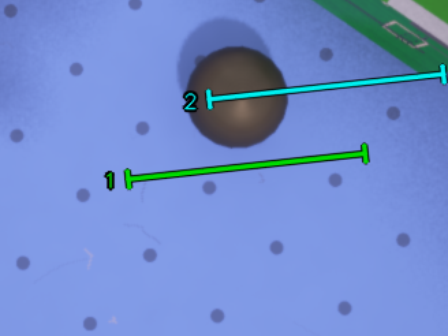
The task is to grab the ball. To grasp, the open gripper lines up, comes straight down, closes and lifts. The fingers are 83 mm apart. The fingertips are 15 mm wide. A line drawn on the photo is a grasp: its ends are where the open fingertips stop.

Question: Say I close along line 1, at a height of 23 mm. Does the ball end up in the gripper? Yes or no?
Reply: No
